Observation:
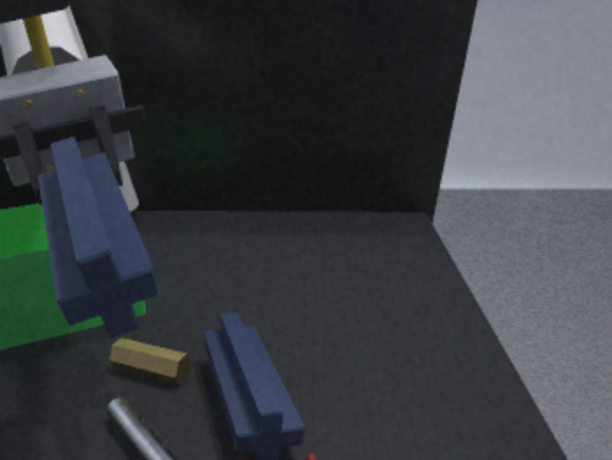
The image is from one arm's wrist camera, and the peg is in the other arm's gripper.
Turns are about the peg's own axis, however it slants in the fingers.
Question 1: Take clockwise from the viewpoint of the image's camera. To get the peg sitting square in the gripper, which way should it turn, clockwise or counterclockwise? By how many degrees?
clockwise, 5.8°

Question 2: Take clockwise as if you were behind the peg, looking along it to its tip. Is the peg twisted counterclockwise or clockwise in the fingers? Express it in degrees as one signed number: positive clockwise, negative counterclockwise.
5.8

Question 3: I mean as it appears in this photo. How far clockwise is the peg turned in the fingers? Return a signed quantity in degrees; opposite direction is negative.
-5.8

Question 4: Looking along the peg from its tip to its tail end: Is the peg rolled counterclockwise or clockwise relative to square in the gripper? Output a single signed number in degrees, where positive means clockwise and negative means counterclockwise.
-5.8
